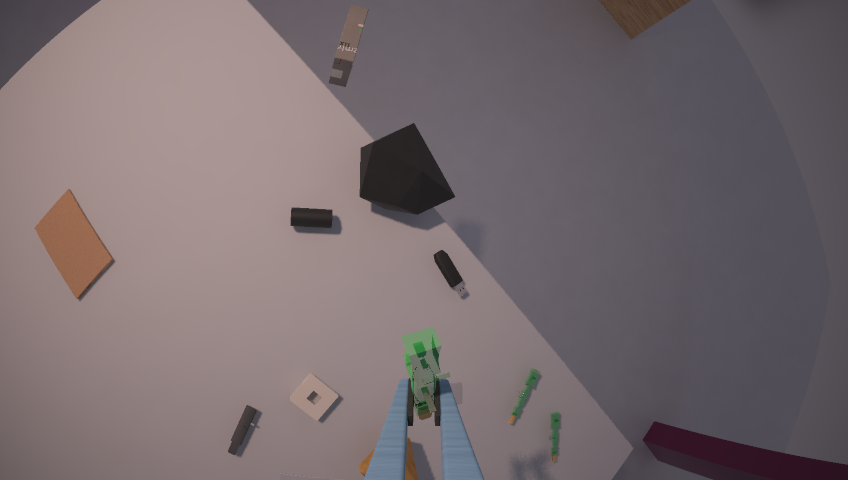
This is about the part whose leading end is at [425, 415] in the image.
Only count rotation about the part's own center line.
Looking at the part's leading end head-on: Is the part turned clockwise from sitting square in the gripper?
yes

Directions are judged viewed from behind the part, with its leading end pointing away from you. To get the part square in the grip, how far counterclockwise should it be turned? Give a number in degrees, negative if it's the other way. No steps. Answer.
-20
